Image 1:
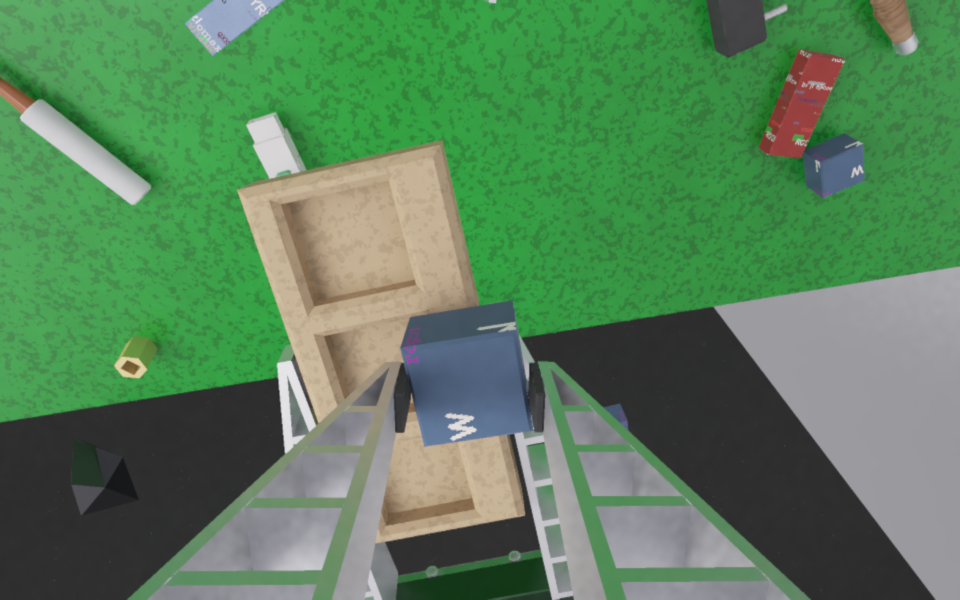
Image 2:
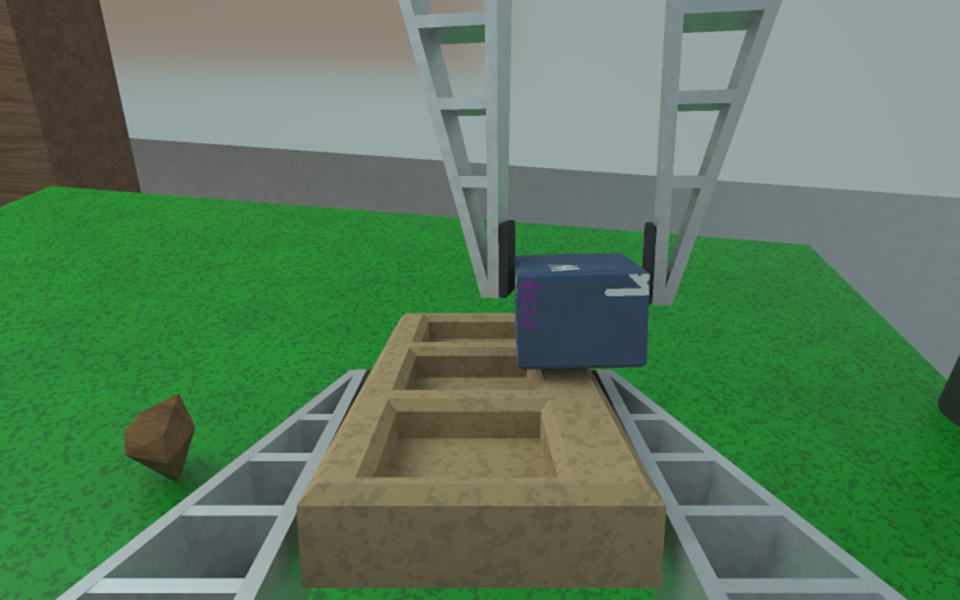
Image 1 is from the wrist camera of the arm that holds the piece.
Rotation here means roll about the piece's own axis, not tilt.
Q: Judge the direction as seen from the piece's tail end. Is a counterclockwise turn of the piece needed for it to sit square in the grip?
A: No

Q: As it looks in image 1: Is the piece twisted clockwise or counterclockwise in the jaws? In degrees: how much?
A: 11° counterclockwise

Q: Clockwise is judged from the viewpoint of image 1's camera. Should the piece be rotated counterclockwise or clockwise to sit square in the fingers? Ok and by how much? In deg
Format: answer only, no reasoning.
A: 11° clockwise

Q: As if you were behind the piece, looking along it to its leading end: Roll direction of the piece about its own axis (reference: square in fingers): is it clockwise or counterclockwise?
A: Counterclockwise
